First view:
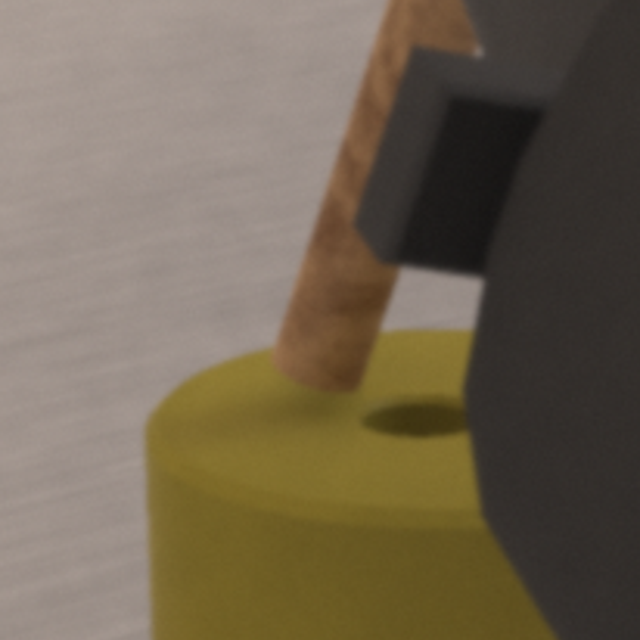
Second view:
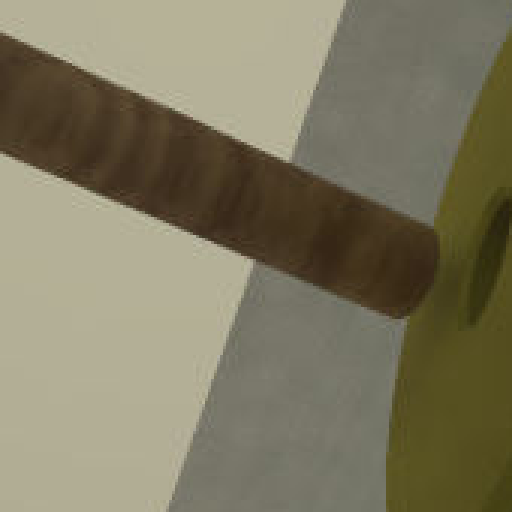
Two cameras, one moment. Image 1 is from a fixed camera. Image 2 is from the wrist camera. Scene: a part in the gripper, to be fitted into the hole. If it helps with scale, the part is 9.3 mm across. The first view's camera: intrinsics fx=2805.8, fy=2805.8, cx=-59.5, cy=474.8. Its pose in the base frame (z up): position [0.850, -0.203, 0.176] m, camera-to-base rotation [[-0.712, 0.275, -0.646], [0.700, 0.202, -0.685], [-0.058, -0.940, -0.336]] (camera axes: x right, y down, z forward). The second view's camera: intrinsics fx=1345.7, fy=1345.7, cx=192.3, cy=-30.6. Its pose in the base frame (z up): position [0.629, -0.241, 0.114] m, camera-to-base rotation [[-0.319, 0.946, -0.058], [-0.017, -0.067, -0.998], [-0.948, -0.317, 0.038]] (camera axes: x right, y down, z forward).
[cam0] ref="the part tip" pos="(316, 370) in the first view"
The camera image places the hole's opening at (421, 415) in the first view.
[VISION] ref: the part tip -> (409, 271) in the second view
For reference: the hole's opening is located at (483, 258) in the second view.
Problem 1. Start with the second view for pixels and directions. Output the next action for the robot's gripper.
Swing the part's rear end 4.5° down in the image and 18.3° away from the camera, pivoting on its leading end. Move the part 3 mm up in the image and 10 mm towards the camera. Then slide it straight in.
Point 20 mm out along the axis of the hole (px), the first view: (420, 216)
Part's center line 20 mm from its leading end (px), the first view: (378, 187)
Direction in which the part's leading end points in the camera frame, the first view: [-0.23, 0.86, 0.46]
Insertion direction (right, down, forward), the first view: [0.06, 0.94, 0.34]
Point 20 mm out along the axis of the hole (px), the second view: (263, 183)
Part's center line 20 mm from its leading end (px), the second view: (224, 190)
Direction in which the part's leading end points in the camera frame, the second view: [0.87, 0.42, 0.26]
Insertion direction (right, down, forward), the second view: [0.95, 0.32, -0.04]
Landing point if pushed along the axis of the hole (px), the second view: (449, 285)
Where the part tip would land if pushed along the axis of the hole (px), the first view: (316, 407)
